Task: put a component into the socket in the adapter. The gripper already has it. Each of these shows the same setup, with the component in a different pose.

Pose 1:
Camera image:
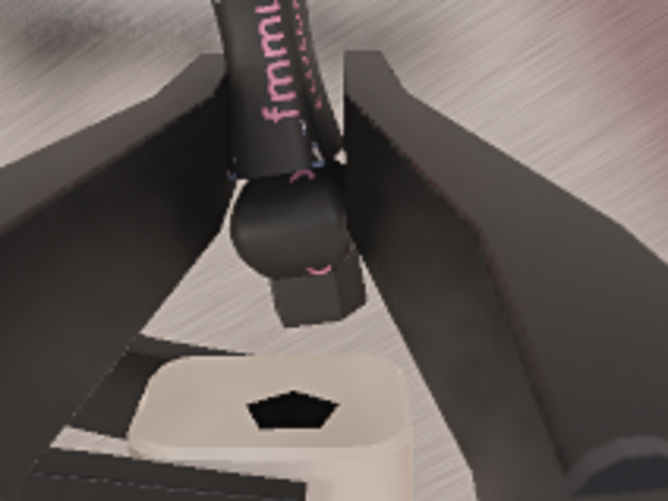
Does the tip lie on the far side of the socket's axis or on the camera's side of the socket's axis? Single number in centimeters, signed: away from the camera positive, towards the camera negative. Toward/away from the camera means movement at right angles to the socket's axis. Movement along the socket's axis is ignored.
0.0

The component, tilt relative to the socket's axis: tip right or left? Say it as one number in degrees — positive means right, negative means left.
8

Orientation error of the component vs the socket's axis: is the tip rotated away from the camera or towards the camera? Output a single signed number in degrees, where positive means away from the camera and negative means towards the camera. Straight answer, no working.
-7

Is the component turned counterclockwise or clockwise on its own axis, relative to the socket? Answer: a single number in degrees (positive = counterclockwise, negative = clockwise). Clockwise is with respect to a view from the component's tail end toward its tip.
-7

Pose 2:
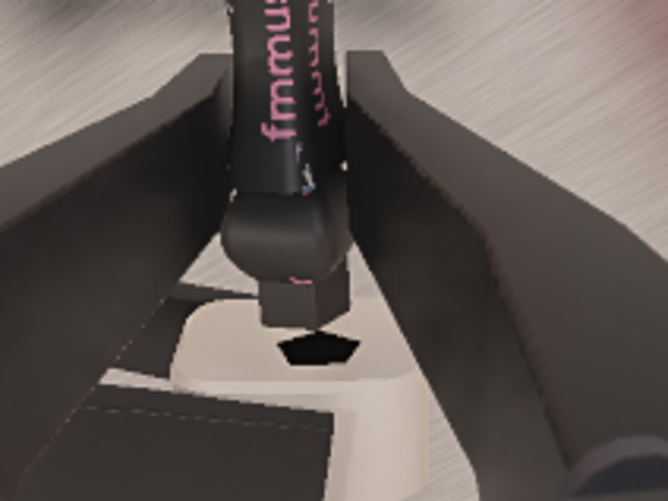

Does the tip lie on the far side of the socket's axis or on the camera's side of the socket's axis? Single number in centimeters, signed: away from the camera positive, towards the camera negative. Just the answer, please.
-1.2

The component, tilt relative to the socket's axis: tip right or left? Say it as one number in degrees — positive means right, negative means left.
1

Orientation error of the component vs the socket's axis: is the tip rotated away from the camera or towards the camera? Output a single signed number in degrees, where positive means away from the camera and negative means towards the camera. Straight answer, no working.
-1

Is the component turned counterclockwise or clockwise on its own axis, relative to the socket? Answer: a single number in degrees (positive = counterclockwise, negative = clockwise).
-16

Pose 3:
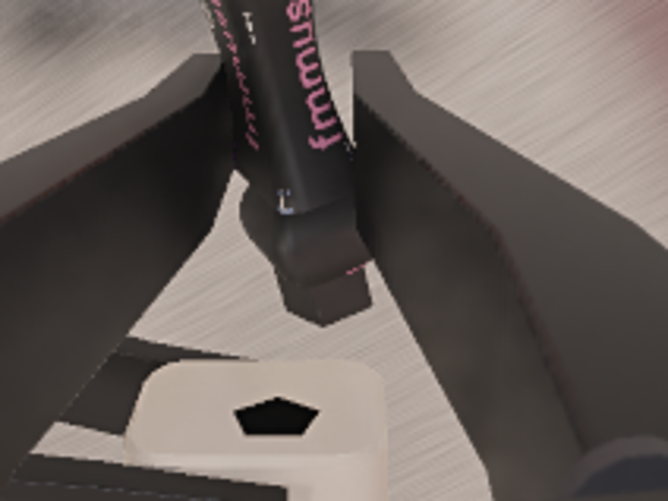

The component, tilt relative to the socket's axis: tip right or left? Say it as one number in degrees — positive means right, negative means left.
12

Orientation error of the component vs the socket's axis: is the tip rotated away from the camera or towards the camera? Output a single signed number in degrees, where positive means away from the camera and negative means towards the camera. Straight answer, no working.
8

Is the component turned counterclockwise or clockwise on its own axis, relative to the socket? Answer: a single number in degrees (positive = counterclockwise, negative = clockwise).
23

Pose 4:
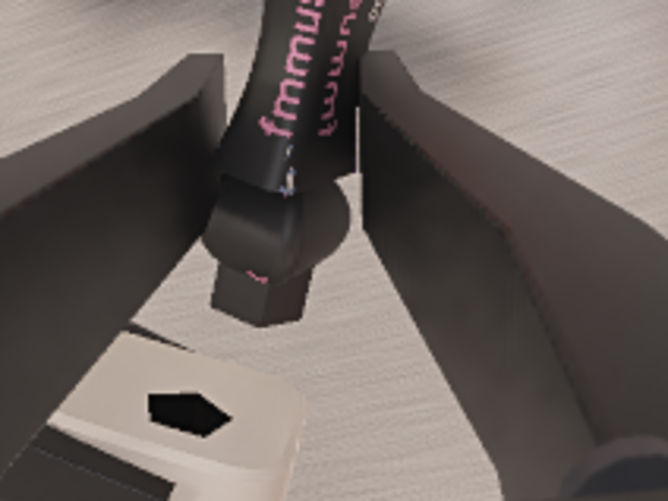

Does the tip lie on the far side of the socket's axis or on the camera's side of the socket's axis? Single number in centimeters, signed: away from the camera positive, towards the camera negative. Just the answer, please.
-0.1

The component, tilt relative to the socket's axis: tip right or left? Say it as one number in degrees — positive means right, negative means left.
0

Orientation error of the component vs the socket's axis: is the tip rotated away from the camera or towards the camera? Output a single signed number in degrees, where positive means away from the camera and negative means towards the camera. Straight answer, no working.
0

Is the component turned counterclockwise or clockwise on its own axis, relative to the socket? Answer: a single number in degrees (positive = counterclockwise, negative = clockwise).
-19

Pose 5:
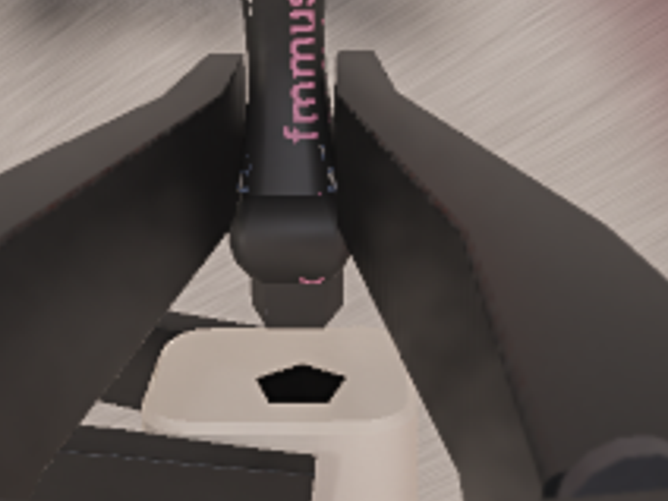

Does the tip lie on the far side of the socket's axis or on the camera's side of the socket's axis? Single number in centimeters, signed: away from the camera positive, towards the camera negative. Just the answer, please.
0.0

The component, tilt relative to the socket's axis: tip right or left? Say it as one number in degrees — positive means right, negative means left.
0

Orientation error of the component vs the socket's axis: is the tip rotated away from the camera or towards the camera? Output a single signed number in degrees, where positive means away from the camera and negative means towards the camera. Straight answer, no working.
0

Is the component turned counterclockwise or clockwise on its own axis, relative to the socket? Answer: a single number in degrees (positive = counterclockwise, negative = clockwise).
0

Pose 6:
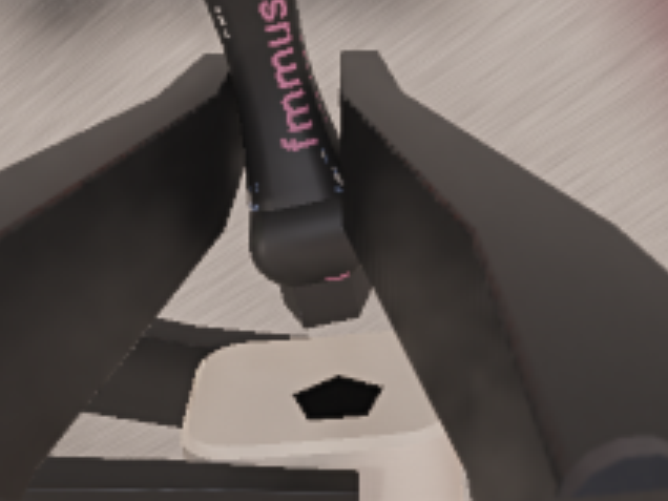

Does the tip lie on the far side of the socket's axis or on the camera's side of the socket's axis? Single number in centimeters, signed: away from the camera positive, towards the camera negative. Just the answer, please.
0.4

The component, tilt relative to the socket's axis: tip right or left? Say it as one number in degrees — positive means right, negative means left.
7

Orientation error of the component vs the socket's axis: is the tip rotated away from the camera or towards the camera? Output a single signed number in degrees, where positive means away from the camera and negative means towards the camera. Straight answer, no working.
3

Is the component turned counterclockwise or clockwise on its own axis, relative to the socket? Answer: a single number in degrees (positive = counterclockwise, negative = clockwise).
3
